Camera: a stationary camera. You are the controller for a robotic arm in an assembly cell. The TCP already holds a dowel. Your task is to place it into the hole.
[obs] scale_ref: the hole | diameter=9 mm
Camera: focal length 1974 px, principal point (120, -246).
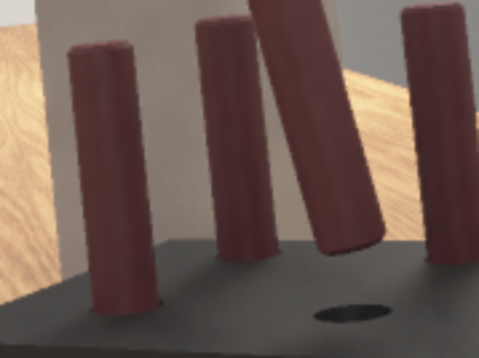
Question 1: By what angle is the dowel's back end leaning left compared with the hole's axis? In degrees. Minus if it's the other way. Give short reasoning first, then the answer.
Bottom at (353, 246)
20 mm back along its center line: (304, 73)
If it were straight, that would be at (334, 67)
The difference has a component of 29.9 px left
At about 8.89 px/mm, that's 29.9 / 8.89 = 3.4 mm
Its back end leans asin(3.4 / 20) = 10° that way, so its bottom points right
Final answer: 10

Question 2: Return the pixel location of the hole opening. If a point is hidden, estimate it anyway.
(352, 313)

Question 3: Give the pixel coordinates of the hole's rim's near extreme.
(353, 322)

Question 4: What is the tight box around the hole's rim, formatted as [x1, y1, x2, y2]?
[313, 304, 392, 322]

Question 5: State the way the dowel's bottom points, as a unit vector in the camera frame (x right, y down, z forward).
[0.27, 0.96, -0.08]

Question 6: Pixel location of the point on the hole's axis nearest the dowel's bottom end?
(345, 246)

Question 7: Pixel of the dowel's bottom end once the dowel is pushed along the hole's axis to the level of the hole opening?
(361, 313)
